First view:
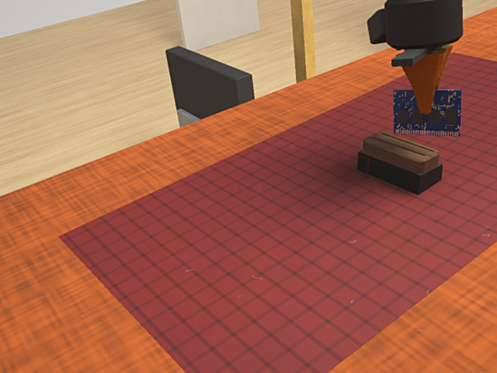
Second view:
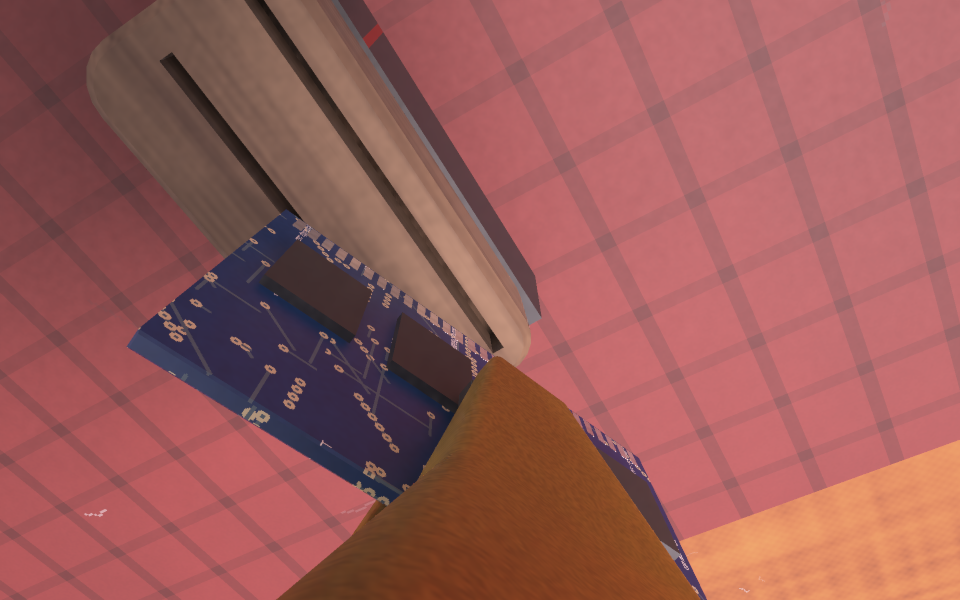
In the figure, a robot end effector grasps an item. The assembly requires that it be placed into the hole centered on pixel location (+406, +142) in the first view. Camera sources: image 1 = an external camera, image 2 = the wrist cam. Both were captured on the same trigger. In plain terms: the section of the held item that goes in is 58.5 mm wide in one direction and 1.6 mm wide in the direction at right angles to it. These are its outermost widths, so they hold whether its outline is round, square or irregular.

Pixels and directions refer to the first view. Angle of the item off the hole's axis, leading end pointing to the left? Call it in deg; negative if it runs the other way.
-5.4

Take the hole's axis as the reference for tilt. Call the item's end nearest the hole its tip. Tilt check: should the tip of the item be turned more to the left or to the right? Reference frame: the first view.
left

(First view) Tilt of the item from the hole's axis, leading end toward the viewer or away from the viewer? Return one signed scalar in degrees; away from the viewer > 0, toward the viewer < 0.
-6.5

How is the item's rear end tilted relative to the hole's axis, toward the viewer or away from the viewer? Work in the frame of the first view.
away

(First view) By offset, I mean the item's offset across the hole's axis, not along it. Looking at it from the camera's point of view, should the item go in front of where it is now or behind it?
behind

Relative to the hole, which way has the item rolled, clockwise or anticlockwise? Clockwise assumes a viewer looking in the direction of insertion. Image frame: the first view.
anticlockwise

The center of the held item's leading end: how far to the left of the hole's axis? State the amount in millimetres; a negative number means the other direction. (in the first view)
-16

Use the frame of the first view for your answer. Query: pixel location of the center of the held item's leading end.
[426, 134]

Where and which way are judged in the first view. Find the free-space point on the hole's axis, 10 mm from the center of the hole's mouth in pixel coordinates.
[407, 132]

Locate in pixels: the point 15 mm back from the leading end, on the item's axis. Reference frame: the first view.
[426, 118]

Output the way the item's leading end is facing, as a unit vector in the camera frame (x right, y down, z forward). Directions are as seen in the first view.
[0.10, 0.93, 0.34]

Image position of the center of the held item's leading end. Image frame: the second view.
[471, 346]

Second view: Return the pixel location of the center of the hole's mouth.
[391, 197]

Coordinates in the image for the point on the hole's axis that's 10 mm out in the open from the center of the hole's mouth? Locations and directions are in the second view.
[388, 222]

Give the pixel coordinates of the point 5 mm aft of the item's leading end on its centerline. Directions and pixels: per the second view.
[473, 362]

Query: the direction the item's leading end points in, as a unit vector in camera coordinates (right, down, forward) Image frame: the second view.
[-0.04, -0.32, 0.95]

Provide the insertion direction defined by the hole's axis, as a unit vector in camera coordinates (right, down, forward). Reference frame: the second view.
[-0.07, -0.45, 0.89]

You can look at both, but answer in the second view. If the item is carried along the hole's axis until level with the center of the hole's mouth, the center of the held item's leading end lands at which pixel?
[466, 302]

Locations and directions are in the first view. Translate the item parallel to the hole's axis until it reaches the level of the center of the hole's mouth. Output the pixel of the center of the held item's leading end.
[424, 148]
